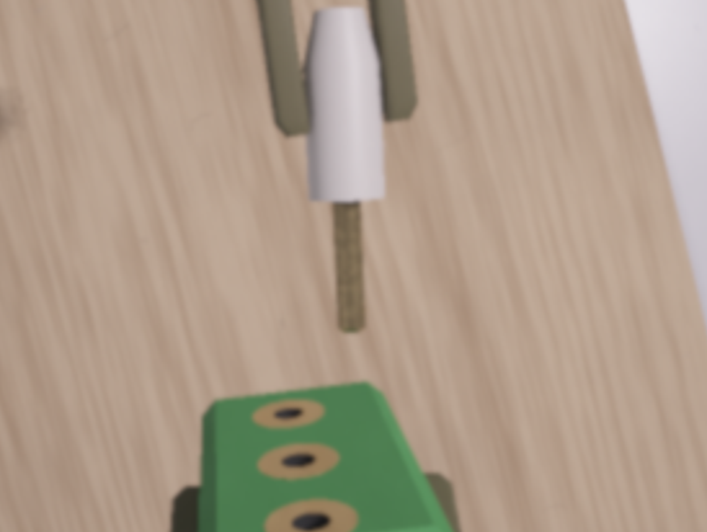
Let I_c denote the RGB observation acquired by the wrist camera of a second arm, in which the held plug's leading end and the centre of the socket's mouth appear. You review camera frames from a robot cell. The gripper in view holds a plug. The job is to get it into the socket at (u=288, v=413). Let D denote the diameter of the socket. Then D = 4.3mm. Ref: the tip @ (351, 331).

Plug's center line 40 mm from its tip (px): (339, 30)
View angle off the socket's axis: 69°
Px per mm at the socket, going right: 7.2
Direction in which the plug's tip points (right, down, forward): [0.05, 0.99, 0.12]
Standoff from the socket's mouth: 11 mm
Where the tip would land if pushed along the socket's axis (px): (359, 409)
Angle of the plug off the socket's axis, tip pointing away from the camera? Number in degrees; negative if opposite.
-5
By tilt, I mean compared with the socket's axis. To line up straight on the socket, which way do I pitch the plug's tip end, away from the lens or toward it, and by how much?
Away from the lens, 5°
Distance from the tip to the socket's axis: 10 mm
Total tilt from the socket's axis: 6°
